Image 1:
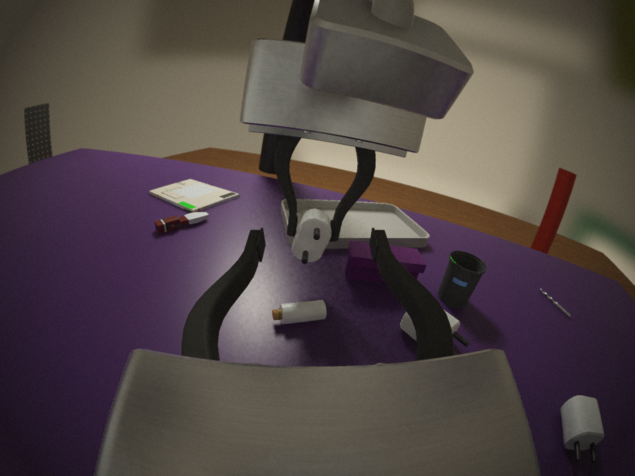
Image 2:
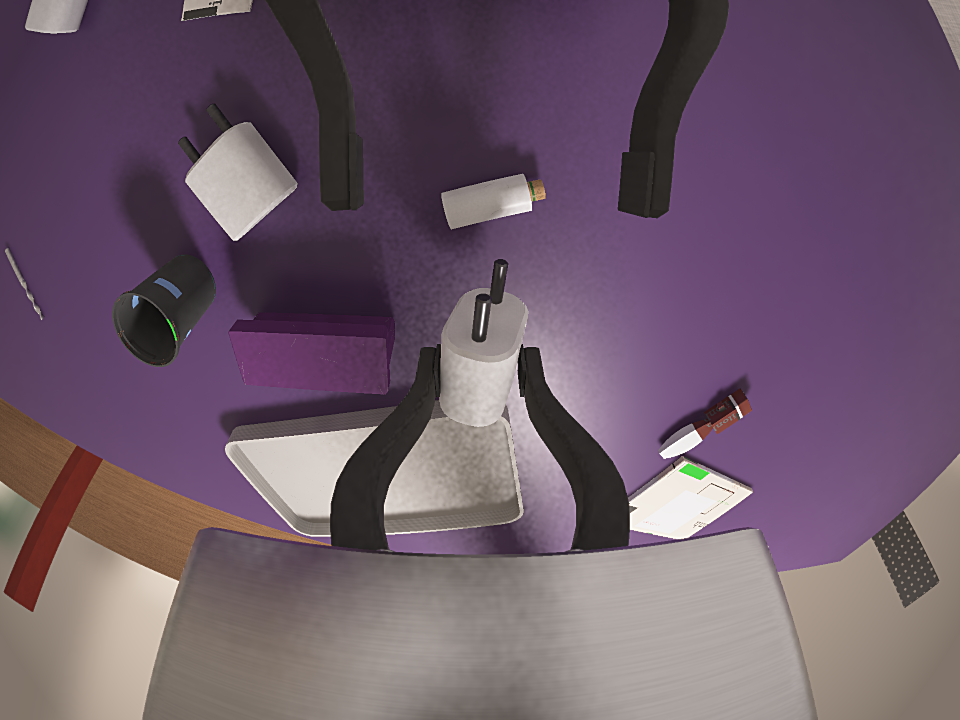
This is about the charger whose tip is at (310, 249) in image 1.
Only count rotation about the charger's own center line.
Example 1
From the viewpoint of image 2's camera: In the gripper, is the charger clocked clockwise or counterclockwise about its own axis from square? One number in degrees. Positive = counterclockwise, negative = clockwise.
-17
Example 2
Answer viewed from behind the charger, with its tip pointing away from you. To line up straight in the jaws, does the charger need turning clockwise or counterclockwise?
clockwise
